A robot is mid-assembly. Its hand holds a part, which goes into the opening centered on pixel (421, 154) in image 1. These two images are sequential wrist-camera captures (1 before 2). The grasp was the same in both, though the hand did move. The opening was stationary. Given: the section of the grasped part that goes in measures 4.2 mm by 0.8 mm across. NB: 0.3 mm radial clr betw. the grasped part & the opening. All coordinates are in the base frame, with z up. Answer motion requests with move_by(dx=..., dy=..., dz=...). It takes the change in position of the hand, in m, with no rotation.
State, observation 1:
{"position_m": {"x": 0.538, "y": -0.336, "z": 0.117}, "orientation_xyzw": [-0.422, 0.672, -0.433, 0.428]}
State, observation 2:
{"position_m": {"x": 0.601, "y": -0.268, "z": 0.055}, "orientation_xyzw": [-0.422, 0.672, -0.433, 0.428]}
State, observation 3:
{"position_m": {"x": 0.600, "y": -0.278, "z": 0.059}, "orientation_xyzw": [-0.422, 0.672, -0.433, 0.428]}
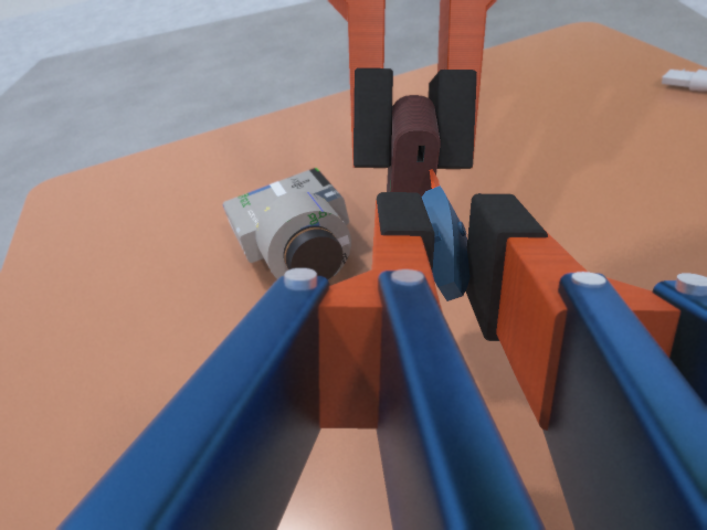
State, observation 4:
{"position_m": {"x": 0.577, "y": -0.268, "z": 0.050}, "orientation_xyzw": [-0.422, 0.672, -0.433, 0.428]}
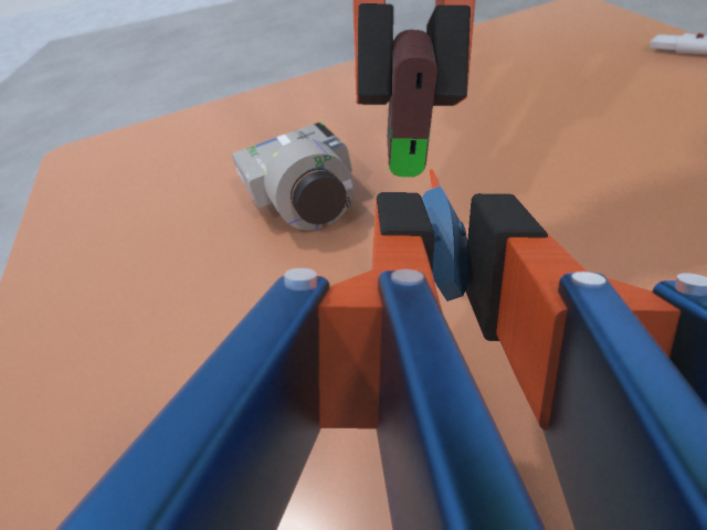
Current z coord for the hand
0.050

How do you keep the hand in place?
move_by(dx=0.000, dy=0.000, dz=0.000)
